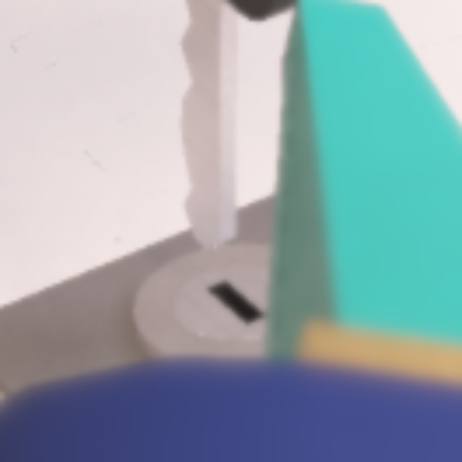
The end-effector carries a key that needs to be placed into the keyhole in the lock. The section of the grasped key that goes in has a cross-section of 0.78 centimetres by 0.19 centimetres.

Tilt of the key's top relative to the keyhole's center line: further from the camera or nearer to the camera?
Nearer
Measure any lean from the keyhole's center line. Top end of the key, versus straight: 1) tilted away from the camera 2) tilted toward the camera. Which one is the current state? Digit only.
2
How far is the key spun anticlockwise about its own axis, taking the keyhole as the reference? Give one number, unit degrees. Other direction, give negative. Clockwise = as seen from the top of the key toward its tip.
0
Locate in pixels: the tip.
[208, 241]
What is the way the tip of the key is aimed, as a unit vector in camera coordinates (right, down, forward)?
[-0.01, 0.70, 0.72]
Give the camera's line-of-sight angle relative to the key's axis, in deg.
49
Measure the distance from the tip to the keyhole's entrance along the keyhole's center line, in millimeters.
9.1
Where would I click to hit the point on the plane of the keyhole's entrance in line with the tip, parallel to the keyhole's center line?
[214, 308]
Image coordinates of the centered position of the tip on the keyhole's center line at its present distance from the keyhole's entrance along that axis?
[230, 235]
